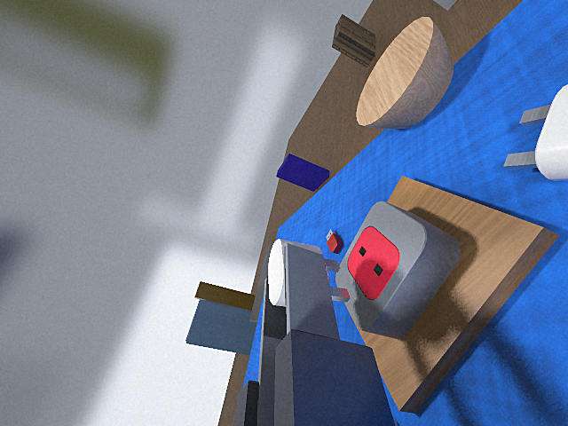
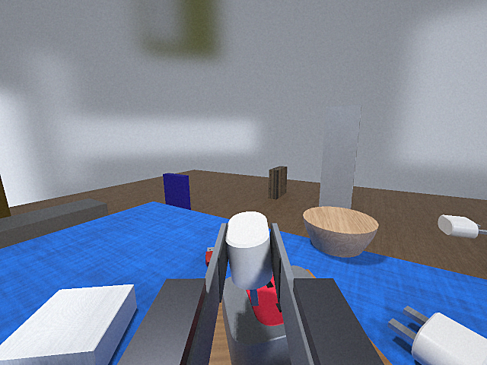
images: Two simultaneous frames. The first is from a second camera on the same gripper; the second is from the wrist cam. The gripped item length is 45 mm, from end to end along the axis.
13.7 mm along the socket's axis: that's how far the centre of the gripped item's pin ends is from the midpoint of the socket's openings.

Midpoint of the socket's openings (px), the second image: (274, 294)
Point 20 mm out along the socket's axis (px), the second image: (275, 269)
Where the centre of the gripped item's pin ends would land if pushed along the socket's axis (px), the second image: (254, 305)

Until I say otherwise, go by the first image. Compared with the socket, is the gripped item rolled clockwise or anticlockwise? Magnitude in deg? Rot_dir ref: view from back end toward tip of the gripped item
15 deg clockwise

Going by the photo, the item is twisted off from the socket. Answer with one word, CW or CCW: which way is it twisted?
CW
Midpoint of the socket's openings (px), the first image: (369, 260)
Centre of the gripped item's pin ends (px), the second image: (254, 287)
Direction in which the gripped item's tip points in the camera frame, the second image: [0.11, 0.96, 0.27]
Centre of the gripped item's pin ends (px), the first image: (342, 280)
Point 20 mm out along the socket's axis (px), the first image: (343, 251)
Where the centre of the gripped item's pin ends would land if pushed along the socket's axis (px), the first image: (361, 285)

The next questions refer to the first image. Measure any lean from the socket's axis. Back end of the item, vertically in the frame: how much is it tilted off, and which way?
7°, down

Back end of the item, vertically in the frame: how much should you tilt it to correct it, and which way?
7°, up
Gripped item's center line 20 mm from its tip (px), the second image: (251, 261)

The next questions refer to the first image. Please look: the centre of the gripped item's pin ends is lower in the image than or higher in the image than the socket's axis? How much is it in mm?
17 mm lower

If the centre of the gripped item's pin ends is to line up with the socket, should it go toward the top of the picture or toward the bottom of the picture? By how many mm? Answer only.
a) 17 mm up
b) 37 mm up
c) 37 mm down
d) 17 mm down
a

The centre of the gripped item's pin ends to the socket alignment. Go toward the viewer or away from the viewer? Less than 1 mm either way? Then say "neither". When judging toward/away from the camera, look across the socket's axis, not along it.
Toward

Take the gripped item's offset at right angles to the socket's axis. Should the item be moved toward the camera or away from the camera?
toward the camera
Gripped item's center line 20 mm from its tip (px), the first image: (313, 275)
